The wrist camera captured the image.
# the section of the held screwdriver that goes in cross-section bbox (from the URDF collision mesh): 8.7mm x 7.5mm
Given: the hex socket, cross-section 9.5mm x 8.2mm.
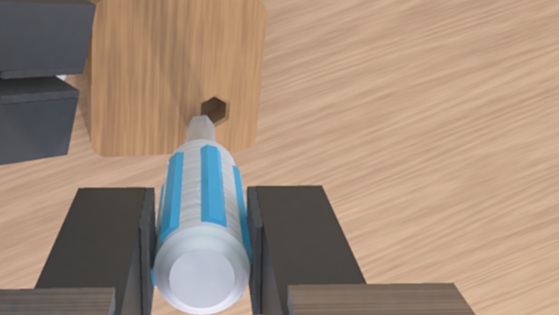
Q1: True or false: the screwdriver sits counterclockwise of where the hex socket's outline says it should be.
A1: False.
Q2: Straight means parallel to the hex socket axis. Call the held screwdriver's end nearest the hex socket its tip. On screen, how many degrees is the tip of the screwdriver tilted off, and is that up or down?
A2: 7°, down
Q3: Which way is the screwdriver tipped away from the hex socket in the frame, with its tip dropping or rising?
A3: dropping
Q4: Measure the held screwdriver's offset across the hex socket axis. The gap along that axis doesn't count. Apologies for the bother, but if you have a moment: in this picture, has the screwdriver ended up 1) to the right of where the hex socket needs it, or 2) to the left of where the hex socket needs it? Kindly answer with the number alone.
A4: 2
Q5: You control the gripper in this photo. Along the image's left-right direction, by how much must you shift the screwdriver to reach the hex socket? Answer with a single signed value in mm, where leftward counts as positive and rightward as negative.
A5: -4.6 mm
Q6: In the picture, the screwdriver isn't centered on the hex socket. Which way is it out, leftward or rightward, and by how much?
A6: Leftward, 4.6 mm
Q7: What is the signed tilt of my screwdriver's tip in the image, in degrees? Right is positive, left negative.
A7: 13°
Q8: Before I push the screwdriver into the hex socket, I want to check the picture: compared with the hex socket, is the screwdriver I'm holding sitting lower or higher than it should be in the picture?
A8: lower
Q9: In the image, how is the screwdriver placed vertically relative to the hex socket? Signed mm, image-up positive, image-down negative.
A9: -4.4 mm
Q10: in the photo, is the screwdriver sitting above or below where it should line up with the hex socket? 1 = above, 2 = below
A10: 2
